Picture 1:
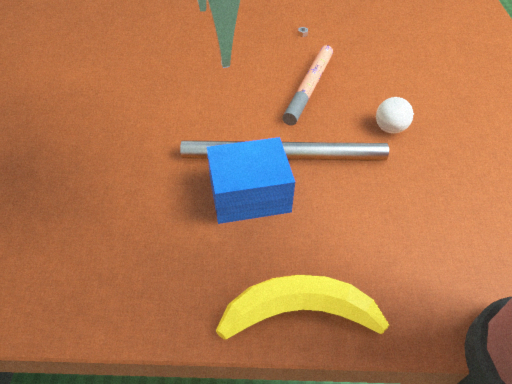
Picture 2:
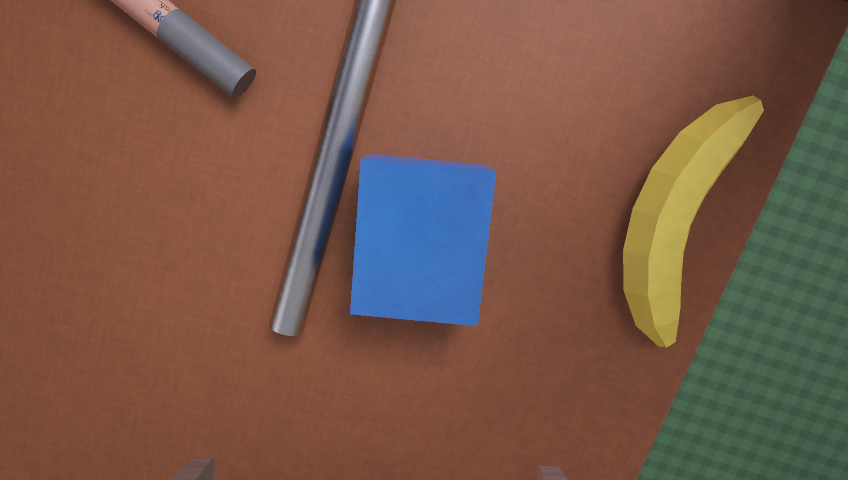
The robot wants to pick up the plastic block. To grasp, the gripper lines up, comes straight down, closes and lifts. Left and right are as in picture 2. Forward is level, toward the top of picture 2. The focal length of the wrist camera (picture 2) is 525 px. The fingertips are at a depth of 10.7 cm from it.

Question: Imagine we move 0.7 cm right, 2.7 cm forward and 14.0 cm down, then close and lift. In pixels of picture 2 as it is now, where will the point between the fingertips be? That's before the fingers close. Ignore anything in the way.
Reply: (423, 222)

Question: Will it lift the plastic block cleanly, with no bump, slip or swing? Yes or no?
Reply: Yes

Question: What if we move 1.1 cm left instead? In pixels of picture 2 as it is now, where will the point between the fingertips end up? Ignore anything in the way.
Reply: (321, 468)

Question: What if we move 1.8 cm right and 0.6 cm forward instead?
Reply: (463, 441)
